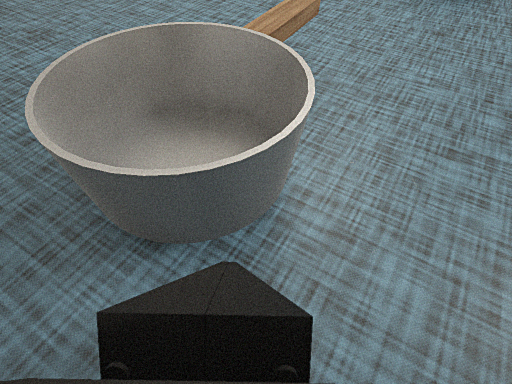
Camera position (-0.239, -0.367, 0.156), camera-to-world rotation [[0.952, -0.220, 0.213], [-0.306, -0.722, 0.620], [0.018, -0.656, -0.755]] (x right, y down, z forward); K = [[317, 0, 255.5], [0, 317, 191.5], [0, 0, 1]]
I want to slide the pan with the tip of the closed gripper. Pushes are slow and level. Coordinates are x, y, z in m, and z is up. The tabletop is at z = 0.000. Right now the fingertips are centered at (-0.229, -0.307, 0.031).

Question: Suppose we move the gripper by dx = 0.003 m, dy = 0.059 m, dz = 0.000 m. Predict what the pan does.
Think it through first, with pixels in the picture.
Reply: The push goes from (228, 278) to (207, 179).
In the picture, it goes mostly up.
The center of mass is at (193, 130). Projected to the push's height, it's at (192, 121).
The push's line passes through the center of mass.
Pushing up, through the center of mass, slides it with almost no turn.
Answer: It slides along with almost no turn.
